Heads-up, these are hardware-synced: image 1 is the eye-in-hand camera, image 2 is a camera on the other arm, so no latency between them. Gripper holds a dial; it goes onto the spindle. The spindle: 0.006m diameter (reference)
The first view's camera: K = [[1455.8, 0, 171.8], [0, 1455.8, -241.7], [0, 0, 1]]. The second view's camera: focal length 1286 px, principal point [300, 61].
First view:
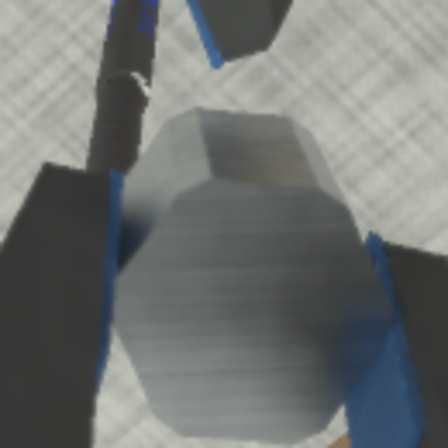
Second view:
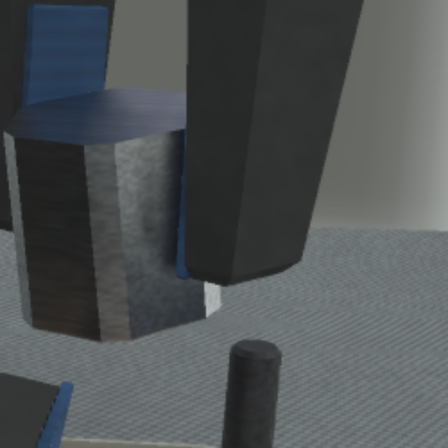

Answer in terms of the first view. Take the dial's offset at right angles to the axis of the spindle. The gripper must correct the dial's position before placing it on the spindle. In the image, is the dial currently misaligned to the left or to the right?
To the right

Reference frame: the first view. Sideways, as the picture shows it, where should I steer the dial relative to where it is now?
Further left

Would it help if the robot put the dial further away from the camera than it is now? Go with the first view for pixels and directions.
Yes

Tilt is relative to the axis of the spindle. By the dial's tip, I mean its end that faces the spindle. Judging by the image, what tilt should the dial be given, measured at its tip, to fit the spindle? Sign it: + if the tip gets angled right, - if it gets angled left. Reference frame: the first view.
4°

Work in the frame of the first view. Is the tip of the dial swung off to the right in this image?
No.

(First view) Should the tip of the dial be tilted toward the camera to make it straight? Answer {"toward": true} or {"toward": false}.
{"toward": true}

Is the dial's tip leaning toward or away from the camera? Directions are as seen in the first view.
It's leaning away from the camera.
